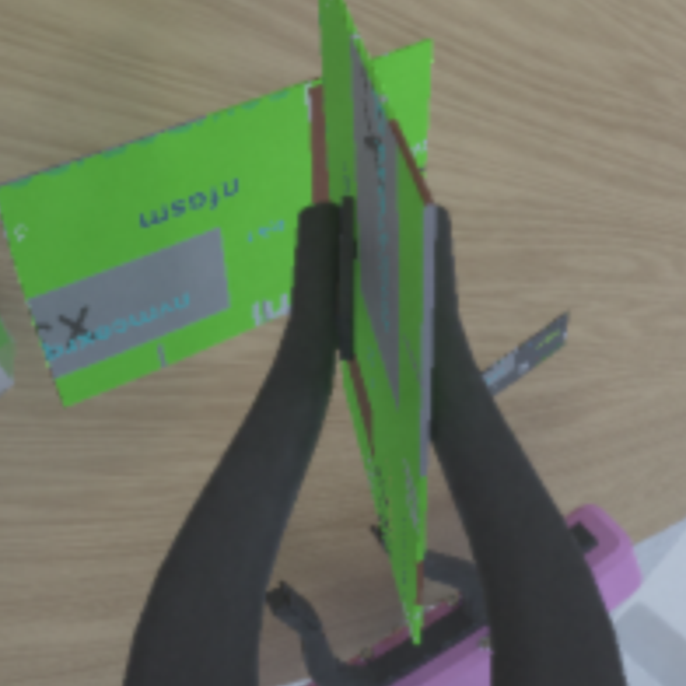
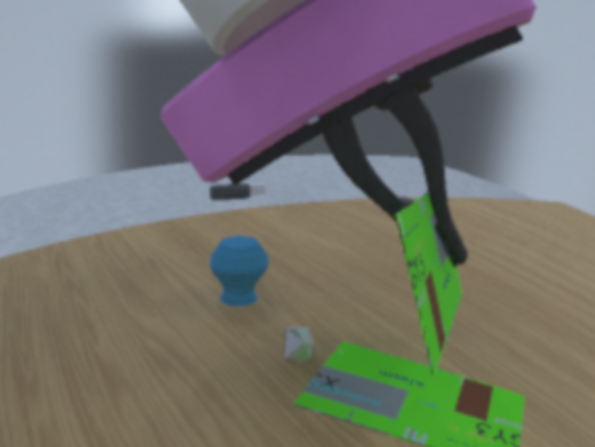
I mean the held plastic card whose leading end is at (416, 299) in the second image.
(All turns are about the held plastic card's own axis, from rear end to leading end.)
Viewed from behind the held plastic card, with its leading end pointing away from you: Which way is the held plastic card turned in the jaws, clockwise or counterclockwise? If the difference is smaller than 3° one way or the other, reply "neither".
Counterclockwise

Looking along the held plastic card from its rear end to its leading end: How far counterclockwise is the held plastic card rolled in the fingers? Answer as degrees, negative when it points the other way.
+12

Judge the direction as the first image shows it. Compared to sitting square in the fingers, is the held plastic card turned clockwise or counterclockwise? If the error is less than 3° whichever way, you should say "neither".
Counterclockwise
